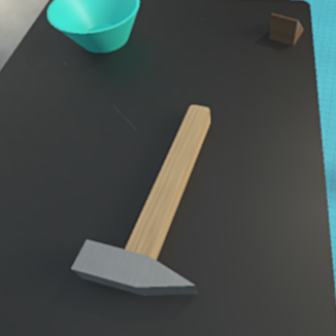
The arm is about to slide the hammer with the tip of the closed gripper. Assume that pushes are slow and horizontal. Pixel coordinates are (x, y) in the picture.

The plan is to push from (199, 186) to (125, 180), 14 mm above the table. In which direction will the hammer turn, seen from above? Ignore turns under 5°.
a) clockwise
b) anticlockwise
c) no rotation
b
